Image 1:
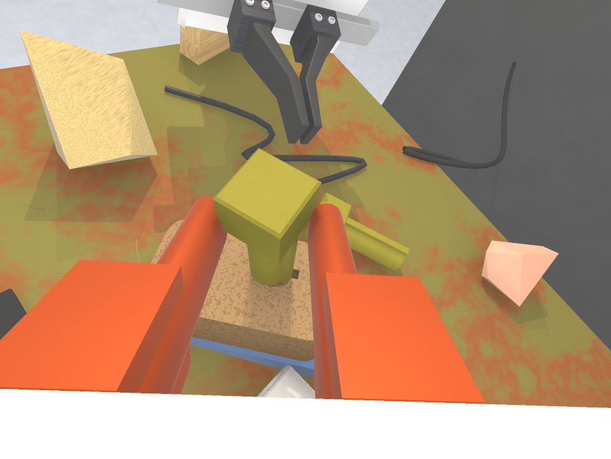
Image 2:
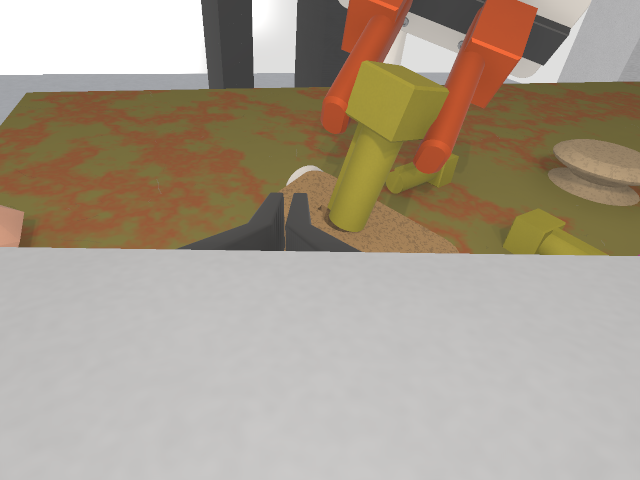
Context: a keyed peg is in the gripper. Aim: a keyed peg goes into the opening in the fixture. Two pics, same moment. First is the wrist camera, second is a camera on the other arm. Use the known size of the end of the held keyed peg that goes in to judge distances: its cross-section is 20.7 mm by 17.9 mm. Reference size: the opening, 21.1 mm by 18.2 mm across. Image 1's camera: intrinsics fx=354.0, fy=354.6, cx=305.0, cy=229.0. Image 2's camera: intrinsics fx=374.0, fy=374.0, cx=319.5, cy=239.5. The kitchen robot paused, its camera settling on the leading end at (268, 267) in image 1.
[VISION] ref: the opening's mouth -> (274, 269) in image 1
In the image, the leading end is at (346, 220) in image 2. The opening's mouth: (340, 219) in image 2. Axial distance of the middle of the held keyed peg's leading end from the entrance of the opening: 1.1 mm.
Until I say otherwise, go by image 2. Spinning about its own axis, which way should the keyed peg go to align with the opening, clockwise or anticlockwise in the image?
It should go anticlockwise.

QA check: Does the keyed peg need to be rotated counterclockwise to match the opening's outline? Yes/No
Yes

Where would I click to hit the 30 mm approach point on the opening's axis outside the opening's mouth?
(362, 166)

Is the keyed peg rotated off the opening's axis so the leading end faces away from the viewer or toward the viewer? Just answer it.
Toward

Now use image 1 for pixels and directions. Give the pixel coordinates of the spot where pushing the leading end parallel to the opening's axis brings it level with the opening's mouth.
(268, 268)

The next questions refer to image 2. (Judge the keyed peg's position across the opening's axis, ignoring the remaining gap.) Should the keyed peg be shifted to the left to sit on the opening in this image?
Yes

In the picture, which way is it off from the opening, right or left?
right

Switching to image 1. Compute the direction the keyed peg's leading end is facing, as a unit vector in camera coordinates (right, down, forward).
[-0.09, 0.46, 0.88]

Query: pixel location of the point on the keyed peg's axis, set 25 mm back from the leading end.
(268, 246)

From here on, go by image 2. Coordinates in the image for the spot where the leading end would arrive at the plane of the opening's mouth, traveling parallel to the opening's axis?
(346, 221)

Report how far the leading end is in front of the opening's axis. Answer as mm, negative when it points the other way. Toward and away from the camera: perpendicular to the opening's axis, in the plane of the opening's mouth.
0.4

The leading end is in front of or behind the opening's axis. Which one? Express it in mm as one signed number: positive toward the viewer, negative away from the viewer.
0.4

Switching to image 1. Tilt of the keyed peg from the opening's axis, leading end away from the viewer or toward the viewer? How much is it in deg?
Away, 6°

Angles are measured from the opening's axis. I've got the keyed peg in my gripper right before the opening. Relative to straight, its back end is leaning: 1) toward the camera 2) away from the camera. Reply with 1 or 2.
1
